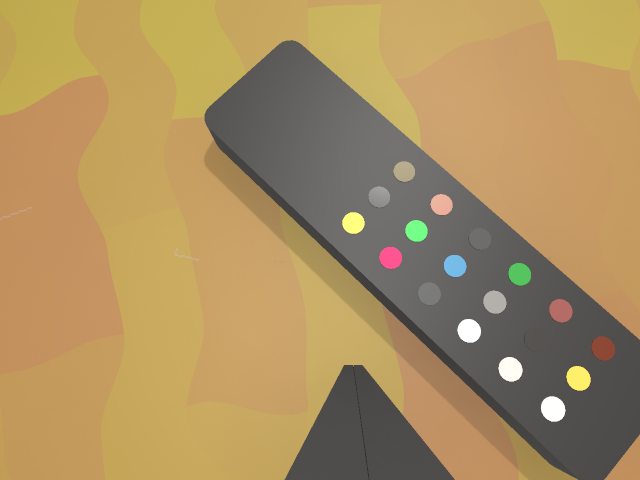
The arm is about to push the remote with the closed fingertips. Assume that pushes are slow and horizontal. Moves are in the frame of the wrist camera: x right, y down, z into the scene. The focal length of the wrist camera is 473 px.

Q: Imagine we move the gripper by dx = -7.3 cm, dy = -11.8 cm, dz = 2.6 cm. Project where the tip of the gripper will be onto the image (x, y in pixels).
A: (154, 45)

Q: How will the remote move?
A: It slides along with almost no turn.
